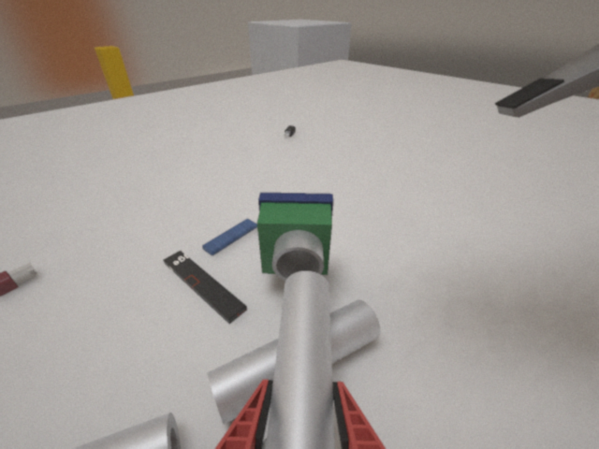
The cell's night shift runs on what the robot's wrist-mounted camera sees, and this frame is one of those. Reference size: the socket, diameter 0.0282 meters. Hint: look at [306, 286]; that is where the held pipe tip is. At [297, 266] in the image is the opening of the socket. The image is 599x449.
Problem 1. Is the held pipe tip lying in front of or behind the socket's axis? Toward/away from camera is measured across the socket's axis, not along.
behind
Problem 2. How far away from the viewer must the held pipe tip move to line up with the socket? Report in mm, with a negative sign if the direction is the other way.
-5.0
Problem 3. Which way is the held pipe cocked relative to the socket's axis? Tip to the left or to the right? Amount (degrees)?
1° right
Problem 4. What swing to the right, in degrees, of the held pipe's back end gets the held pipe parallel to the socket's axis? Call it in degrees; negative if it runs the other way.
1
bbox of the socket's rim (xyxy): [276, 250, 319, 281]
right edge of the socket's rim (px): [319, 266]
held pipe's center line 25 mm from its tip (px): [305, 321]
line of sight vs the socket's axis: 45°
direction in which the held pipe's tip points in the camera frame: [0.05, -0.61, 0.79]
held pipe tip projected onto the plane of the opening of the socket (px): [306, 271]
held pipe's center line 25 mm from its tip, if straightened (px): [306, 321]
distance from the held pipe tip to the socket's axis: 7.7 mm
